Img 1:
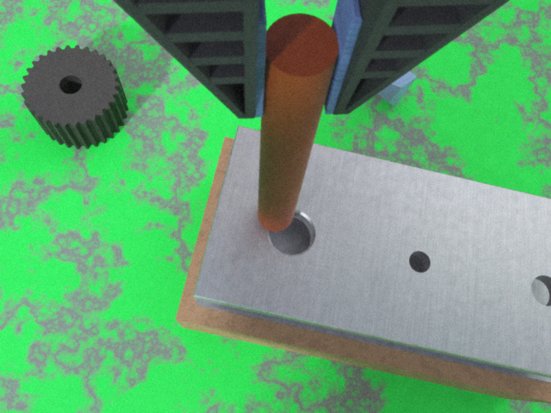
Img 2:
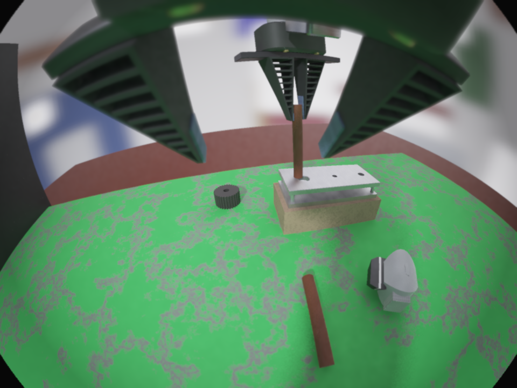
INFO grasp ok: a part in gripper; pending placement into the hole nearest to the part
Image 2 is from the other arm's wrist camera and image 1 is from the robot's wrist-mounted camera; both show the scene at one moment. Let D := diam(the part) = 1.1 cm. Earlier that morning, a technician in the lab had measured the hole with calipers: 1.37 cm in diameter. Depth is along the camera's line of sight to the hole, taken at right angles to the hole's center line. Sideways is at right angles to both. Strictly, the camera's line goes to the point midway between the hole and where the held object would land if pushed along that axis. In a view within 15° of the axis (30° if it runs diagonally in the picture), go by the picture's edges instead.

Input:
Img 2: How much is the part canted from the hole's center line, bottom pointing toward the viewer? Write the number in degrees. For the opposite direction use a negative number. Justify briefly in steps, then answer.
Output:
If it were straight, the part would be seen about 64° from end-on
It's seen about 63° from end-on
Its top leans 64 - 63 = 1° toward the viewer, so its bottom points away from the viewer
Answer: -1
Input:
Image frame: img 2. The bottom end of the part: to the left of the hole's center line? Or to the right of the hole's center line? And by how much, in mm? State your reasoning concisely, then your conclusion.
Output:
Bottom at x=298, y=176, hole at x=303, y=178
Gap along the axis ≈ 1.1 mm
Pushed straight in, it lands at x=298, y=177
Its miss has a component of 6.0 px to the left
Scale that way ≈ 0.85 px/mm
Offset = 6.0 / 0.85 = 7.1 mm
Answer: Left, 7.1 mm
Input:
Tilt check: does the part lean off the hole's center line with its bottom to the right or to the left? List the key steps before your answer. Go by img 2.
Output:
Bottom at x=298, y=176
50 mm back along its center line: x=297, y=134
If it were straight, that would be at x=299, y=134
The difference has a component of 2.2 px to the left
At about 0.93 px/mm, that's 2.2 / 0.93 = 2.4 mm
Its top leans asin(2.4 / 50) = 3° that way, so its bottom points to the right
Answer: Right
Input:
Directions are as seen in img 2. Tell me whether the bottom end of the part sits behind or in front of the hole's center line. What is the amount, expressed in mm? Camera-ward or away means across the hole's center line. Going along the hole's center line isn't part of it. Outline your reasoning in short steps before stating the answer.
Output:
Img 2: bottom at x=298, y=176, hole at x=303, y=178
Img 1: bottom at x=275, y=214, hole at x=291, y=232
Let g be the gap along the axis, d the offset away from img 2's camera, and s the offset to the right in img 2
s ≈ -7.0 mm
In img 2 it looks 1.8 mm out along the axis: 0.9 g + 0.44 d + 0.01 s = 1.8
In img 1 it looks 2.7 mm out along the axis: 0.3 g + 0.95 d - 0.08 s = 2.7
Solving: g = 1.2 mm, d = 1.9 mm
Answer: Behind, 1.9 mm
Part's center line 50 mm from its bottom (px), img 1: x=286, y=142
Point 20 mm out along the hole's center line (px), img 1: x=301, y=212
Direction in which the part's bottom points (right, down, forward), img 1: [-0.05, 0.31, 0.95]
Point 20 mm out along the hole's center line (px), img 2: x=305, y=162
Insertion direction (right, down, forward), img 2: [0.04, 0.86, 0.51]
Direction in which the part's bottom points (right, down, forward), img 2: [0.10, 0.84, 0.53]
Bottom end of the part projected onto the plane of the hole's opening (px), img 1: x=275, y=215
